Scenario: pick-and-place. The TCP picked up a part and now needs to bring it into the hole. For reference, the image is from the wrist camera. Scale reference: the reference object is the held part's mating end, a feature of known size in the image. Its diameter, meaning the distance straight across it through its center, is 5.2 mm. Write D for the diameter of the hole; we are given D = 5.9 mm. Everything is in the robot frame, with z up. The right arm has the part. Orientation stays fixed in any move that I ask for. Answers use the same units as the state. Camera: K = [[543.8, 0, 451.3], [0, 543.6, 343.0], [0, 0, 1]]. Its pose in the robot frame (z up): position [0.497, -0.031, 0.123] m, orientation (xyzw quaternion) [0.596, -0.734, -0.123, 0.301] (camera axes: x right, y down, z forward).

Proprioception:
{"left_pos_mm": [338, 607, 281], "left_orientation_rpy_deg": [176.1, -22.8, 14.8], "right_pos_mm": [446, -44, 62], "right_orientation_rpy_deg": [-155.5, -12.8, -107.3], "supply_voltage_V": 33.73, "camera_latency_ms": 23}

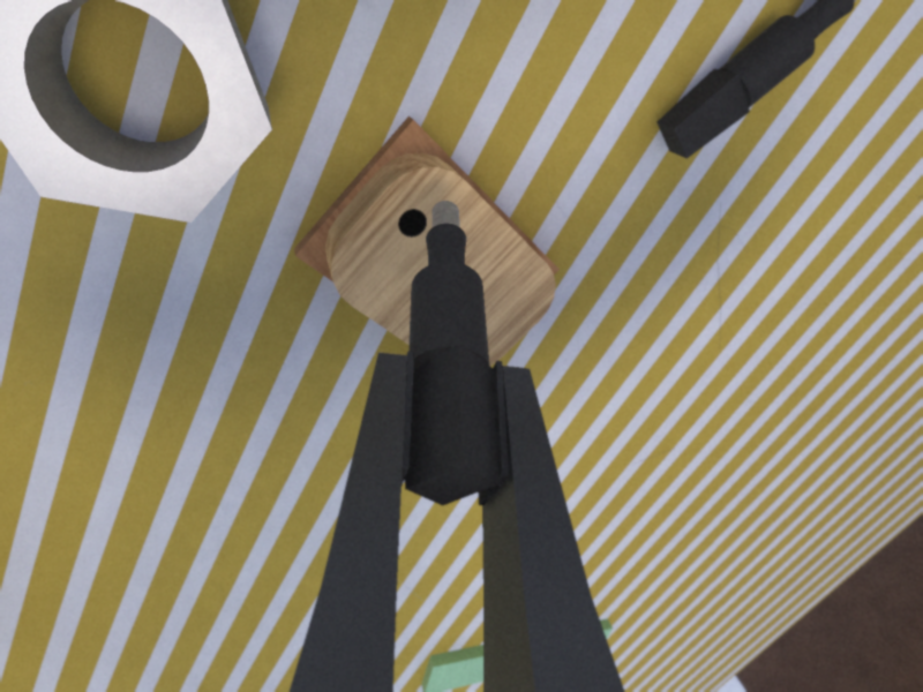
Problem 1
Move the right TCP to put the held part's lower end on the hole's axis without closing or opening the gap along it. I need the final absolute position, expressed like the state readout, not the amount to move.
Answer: [440, -39, 62]
